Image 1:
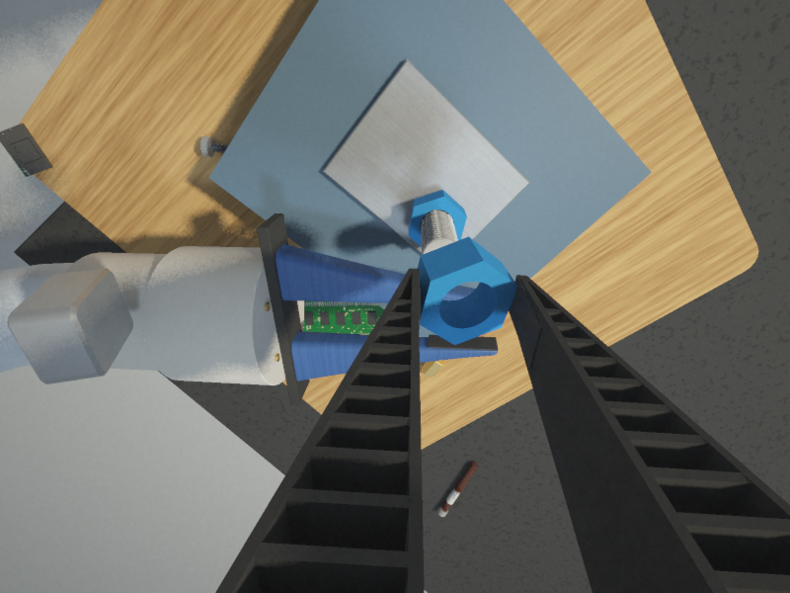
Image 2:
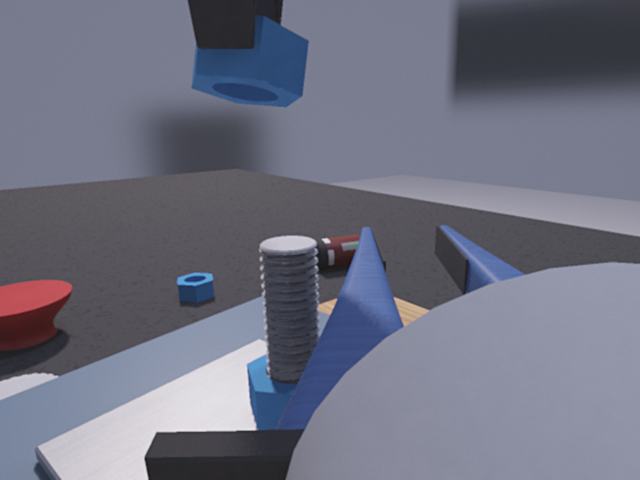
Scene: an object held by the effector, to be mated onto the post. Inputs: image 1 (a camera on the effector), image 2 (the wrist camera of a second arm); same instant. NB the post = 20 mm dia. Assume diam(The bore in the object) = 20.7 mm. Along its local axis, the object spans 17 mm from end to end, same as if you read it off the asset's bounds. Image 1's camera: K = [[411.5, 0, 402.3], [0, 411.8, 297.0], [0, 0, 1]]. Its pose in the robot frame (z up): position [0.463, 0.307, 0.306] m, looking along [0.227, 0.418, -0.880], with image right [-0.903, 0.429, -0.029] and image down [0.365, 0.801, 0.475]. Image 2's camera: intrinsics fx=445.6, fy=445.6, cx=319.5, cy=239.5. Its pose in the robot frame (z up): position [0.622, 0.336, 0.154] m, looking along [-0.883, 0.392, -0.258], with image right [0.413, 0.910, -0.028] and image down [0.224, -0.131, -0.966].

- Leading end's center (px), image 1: (455, 279)
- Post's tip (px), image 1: (441, 257)
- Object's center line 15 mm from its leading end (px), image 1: (466, 302)
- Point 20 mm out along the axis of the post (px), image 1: (443, 274)
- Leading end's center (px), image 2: (245, 92)
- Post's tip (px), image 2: (288, 242)
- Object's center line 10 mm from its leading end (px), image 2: (249, 60)
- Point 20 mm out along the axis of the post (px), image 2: (285, 183)
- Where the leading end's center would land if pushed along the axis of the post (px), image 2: (255, 241)
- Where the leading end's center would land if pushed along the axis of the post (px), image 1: (447, 235)

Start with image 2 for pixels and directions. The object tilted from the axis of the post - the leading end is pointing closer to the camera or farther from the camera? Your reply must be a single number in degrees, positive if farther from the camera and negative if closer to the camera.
-10

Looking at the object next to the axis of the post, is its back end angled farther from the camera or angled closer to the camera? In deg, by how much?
Farther, 10°

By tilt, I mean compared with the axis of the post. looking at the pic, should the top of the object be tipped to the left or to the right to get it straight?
left

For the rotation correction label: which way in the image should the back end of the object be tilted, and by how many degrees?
Left, 10°

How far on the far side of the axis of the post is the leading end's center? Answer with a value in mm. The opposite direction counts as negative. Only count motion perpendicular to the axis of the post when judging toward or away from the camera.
3.7

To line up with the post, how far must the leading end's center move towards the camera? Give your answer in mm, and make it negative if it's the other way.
3.7

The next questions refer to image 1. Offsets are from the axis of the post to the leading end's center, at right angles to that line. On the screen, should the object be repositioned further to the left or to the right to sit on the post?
It should be repositioned further to the left.

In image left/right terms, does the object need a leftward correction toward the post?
Yes
